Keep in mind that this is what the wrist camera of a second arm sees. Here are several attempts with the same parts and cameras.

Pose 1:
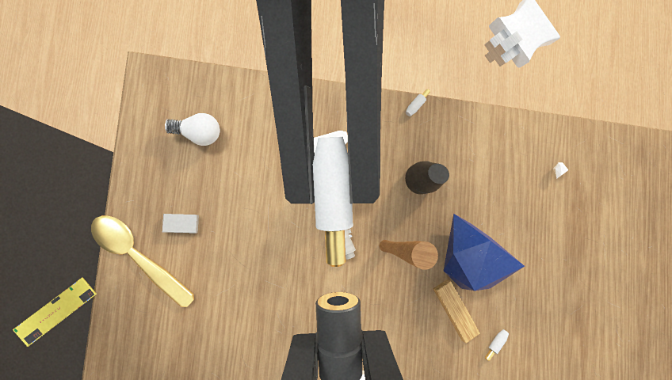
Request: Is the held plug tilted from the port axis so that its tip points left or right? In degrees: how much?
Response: 0°
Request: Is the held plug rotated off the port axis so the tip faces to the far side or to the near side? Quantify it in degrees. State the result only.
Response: 0°
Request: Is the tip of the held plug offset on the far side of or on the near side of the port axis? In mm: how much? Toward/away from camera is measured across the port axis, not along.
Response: 0.3 mm to the near side
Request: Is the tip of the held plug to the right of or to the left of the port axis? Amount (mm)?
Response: 0.1 mm left

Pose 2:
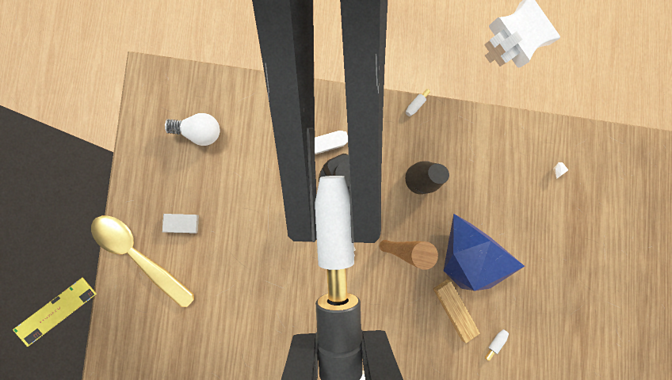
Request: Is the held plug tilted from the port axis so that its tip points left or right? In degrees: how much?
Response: 0°
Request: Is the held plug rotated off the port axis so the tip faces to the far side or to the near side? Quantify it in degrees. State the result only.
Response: 0°
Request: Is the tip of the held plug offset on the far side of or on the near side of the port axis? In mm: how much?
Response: 0.1 mm to the far side
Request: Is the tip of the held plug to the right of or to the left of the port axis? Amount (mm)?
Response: 0.0 mm

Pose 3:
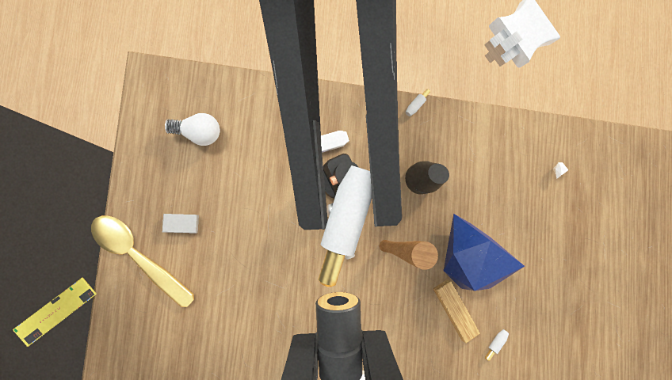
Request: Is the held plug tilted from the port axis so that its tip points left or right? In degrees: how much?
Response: 20° left
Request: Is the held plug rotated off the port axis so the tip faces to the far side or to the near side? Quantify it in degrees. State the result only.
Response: 3° to the near side
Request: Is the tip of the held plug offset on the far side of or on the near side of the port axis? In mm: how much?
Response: 3.7 mm to the far side
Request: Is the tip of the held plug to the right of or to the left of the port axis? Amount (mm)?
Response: 3.2 mm left

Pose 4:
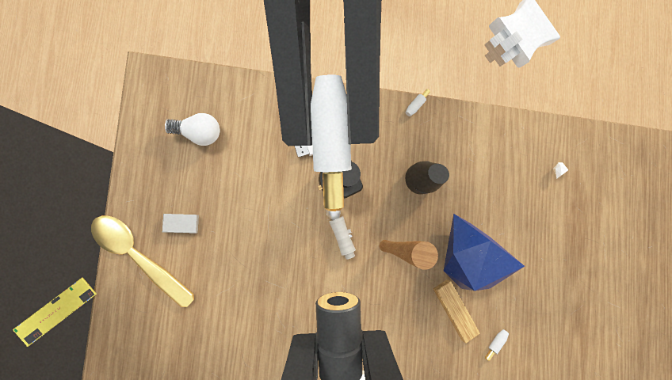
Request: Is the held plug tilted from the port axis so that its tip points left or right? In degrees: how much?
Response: 0°
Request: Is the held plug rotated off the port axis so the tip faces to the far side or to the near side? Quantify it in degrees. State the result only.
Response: 0°
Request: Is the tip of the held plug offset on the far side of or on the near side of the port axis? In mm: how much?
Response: 0.0 mm
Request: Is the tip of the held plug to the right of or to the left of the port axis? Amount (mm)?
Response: 0.0 mm

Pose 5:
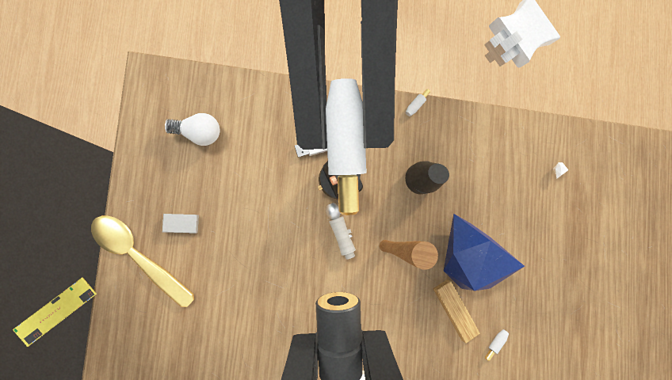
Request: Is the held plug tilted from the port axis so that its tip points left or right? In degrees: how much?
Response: 0°
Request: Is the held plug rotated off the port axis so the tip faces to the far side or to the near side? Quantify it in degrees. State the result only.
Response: 3° to the near side
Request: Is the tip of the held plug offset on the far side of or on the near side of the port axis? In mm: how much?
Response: 0.9 mm to the near side
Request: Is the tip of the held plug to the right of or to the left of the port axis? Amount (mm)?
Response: 4.1 mm right

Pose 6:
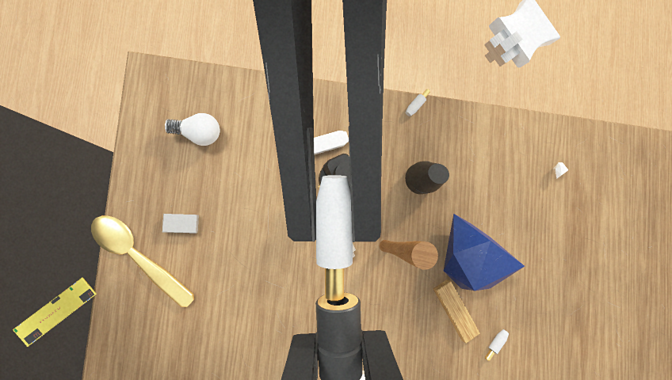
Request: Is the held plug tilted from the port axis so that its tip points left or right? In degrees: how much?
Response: 2° left
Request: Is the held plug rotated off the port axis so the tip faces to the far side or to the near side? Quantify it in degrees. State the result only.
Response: 1° to the far side
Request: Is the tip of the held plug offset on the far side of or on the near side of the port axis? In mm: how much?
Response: 0.8 mm to the far side
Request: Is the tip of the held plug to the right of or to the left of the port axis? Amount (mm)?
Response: 1.0 mm left

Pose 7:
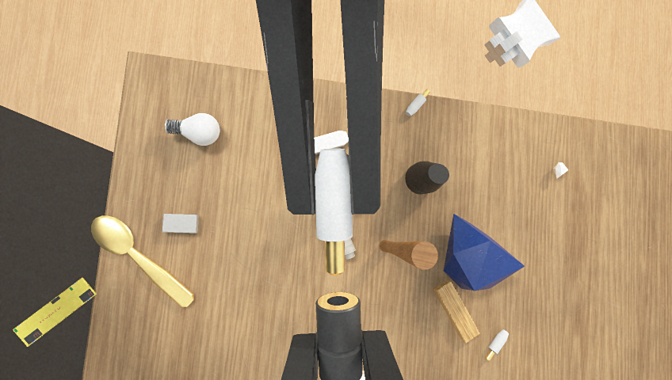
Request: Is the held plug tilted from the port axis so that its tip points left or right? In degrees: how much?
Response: 1° left
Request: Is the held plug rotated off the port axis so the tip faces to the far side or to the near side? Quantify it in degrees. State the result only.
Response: 2° to the far side
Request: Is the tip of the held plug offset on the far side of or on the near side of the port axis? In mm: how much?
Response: 2.2 mm to the far side
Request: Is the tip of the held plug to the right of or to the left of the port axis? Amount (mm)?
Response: 0.4 mm left

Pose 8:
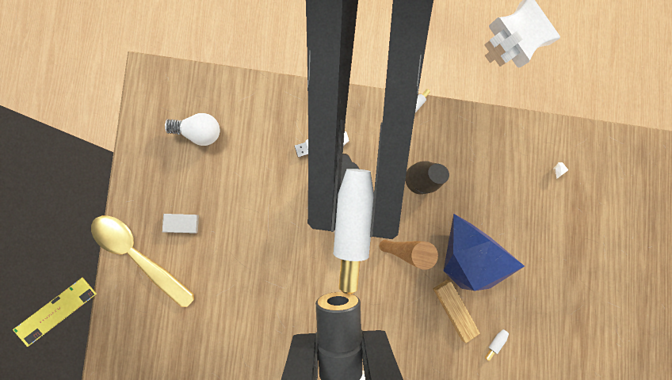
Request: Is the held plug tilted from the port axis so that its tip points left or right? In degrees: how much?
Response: 7° left
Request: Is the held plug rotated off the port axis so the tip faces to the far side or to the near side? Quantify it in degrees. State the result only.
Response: 0°
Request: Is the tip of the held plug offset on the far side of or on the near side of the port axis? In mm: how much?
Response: 2.4 mm to the far side
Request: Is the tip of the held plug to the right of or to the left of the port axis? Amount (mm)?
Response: 3.0 mm right
